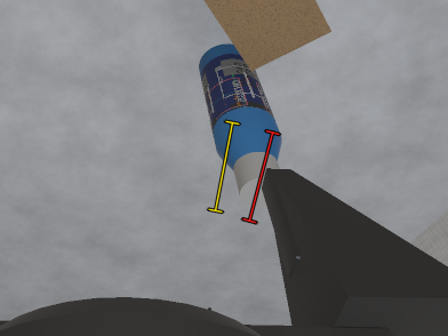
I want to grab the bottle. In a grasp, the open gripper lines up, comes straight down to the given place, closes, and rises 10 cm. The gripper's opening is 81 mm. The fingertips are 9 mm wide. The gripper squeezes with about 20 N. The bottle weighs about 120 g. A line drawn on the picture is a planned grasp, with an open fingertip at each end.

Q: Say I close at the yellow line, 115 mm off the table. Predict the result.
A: It slips out as the fingers close.
